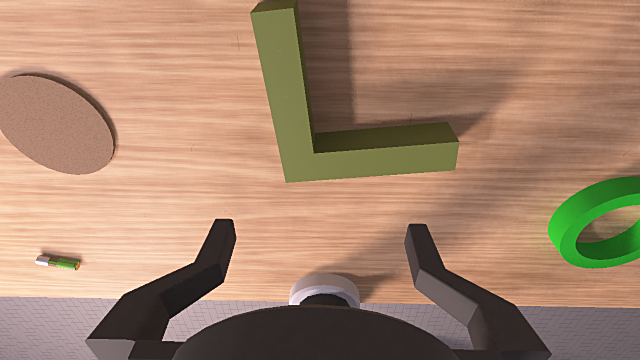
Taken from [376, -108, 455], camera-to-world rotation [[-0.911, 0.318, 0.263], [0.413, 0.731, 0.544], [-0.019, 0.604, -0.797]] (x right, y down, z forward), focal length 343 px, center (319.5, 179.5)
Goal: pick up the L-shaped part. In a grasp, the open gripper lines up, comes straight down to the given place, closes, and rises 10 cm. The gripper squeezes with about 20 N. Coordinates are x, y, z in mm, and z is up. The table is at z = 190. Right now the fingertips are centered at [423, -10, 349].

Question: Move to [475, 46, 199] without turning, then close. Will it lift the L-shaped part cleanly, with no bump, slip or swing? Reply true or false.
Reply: false

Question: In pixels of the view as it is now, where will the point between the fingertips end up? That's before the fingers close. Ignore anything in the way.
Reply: [296, 168]

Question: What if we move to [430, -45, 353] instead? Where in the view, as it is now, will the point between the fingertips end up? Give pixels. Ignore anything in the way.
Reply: [263, 185]

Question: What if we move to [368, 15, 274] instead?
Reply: [420, 144]
